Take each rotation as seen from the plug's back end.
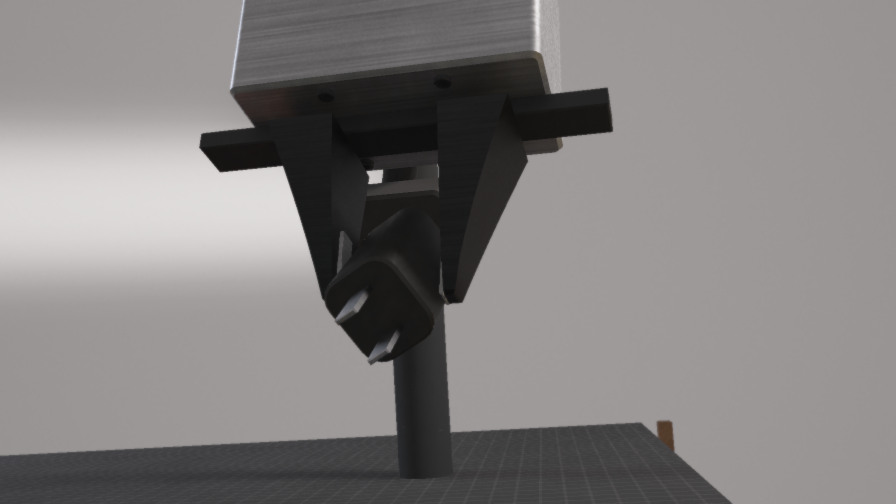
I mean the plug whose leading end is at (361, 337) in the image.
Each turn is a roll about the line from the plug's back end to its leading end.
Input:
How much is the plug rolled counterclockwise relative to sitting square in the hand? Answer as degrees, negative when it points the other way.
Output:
-29.7
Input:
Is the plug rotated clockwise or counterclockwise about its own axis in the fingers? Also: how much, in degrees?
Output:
29.7 degrees clockwise
